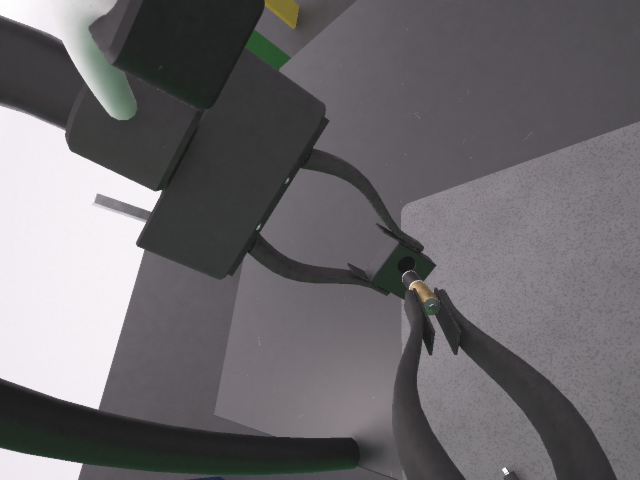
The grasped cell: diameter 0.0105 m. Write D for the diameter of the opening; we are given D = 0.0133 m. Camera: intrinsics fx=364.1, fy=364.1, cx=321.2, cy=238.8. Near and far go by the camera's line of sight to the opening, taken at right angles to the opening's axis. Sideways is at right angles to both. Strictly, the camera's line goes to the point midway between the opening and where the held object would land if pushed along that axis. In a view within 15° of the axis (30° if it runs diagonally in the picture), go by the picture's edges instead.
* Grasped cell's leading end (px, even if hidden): (409, 278)
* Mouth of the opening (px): (406, 265)
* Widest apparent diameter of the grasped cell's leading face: 16 px
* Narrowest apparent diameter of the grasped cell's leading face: 14 px
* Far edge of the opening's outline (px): (411, 271)
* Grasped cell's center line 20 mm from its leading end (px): (418, 289)
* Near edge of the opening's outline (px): (402, 258)
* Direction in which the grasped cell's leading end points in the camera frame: [-0.03, -0.24, 0.97]
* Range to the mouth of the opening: 27.3 cm
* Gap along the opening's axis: 29.4 mm
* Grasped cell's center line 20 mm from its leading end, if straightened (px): (421, 294)
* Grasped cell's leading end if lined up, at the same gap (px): (422, 284)
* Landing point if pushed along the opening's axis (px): (395, 258)

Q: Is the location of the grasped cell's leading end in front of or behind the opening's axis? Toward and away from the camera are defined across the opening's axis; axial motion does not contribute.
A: In front

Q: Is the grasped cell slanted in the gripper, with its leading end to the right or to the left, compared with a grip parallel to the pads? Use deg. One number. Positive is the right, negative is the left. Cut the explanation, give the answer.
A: -2

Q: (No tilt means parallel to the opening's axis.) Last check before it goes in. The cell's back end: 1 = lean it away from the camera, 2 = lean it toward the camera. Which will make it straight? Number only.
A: 1

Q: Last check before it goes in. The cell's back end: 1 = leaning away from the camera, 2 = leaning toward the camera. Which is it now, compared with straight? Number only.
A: 2
